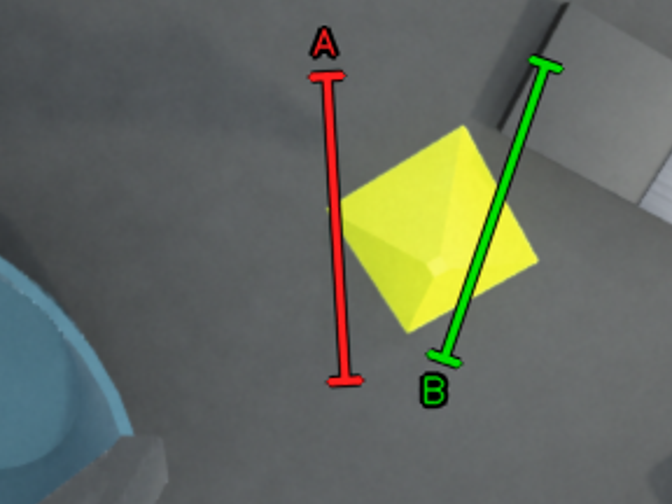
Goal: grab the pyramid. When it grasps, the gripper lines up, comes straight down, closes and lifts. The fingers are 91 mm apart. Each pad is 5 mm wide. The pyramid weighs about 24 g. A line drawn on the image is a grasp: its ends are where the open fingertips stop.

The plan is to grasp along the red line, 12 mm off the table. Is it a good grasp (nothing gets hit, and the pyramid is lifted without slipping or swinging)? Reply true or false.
false
